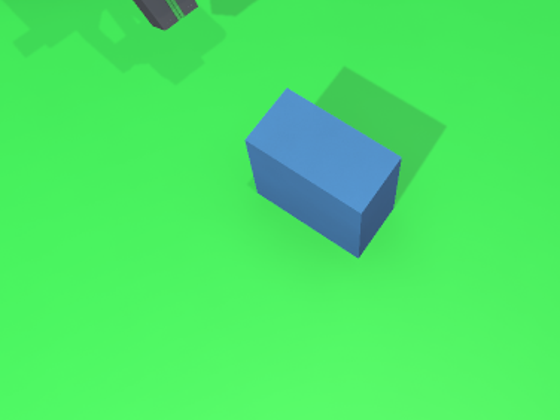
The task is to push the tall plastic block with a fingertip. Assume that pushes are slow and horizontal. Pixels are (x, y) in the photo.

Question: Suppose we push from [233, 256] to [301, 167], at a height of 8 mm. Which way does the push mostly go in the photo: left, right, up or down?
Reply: up

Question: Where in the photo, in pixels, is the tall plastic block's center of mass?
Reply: [324, 176]

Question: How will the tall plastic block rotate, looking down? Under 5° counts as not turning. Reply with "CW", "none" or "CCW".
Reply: CW
